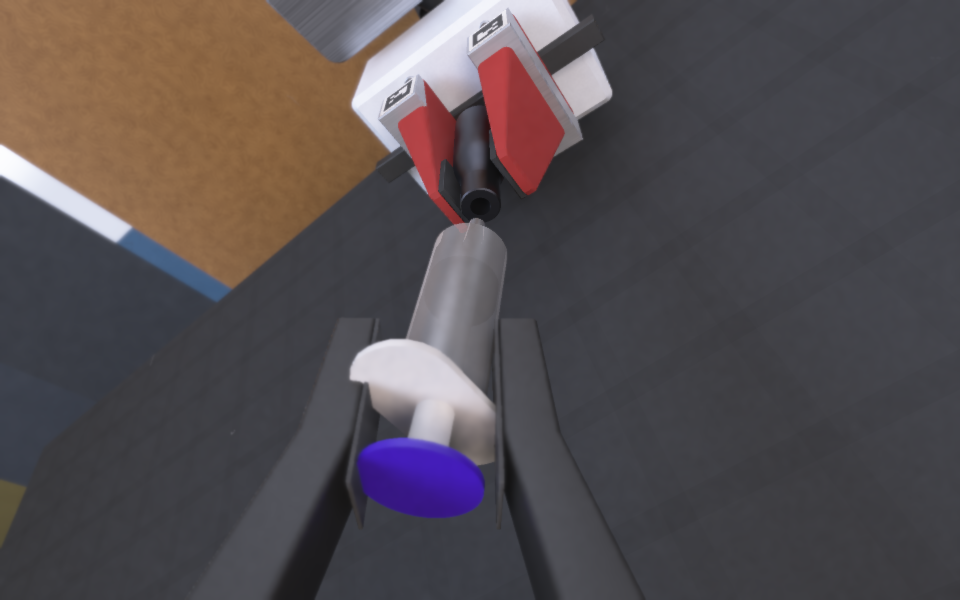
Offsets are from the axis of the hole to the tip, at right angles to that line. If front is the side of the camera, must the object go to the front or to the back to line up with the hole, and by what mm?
To the back, 4.8 mm.

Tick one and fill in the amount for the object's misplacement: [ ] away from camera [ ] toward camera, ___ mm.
Toward camera, 4.8 mm

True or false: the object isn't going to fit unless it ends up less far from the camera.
False

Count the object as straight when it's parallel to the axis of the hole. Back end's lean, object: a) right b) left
b

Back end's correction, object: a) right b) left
a

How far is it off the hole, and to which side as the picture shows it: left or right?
0.9 mm to the left

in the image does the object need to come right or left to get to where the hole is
right
